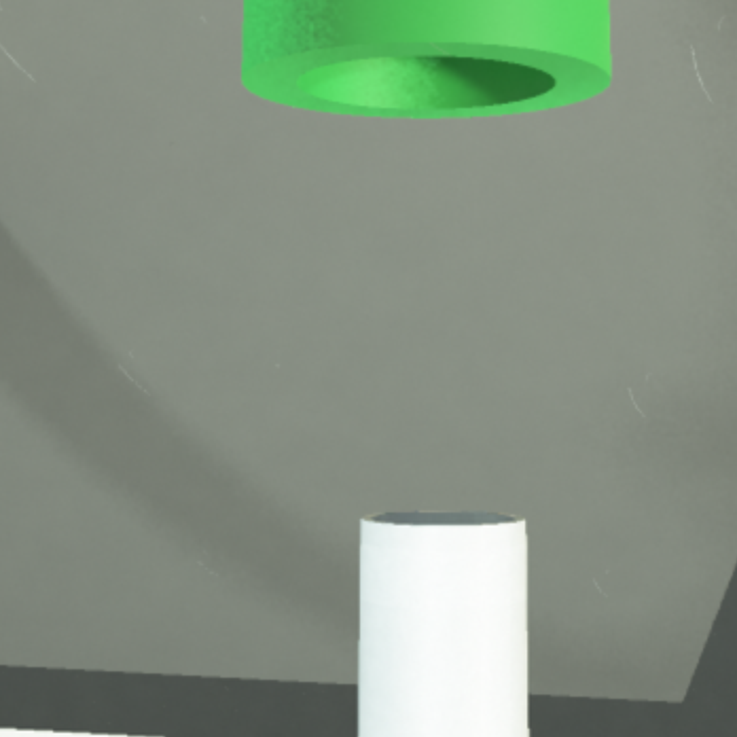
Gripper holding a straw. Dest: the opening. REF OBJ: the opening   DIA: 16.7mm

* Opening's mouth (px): (426, 84)
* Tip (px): (443, 518)
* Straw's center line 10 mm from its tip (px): (443, 698)
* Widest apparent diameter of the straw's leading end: 164 px
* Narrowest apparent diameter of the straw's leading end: 16 px
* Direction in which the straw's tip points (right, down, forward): [0.00, -0.98, 0.20]
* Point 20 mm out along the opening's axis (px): (426, 402)
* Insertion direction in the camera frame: [0.00, -0.98, 0.20]
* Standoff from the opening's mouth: 26.6 mm
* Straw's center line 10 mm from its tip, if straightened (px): (443, 698)
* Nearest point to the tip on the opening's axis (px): (426, 513)
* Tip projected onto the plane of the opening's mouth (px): (442, 76)
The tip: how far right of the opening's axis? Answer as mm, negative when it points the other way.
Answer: 1.0
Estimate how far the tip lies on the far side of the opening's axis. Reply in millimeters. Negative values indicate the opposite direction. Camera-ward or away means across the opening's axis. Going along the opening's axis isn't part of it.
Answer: -2.6
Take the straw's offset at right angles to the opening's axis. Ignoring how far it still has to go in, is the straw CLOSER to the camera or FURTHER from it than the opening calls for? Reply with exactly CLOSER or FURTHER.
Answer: CLOSER
